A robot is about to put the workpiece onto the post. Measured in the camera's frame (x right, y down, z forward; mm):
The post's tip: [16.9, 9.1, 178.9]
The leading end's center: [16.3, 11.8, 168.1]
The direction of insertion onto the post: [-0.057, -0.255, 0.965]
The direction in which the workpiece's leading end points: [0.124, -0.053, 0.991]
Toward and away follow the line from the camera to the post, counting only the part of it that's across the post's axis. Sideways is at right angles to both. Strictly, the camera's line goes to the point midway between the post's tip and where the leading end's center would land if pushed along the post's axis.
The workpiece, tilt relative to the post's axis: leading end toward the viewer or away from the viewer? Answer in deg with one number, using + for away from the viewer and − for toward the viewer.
15
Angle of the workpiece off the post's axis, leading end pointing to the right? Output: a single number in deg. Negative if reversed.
4
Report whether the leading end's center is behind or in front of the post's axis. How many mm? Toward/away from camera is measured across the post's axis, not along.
in front, 0.6 mm
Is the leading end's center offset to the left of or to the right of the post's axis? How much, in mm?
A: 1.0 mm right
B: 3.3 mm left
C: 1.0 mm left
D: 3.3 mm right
C
